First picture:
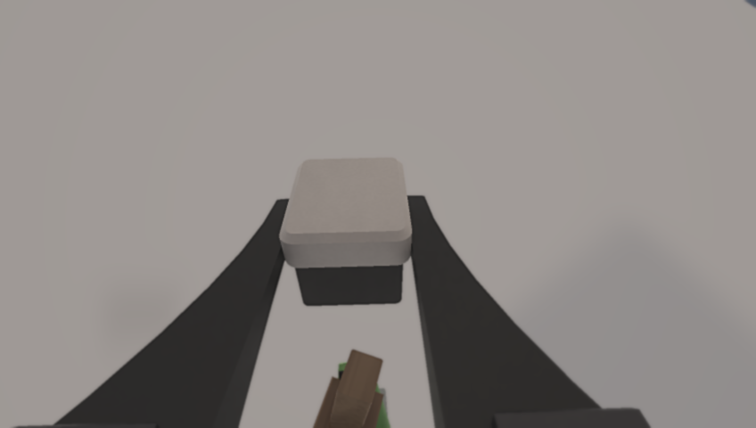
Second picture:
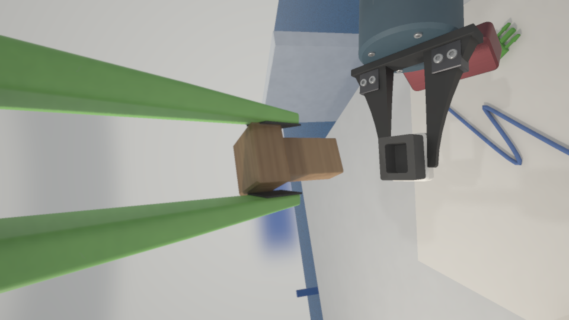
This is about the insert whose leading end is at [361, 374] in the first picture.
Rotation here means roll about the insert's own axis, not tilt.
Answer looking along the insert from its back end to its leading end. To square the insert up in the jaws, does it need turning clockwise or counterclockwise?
clockwise
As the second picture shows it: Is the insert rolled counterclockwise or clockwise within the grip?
counterclockwise
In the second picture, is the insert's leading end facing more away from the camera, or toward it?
away
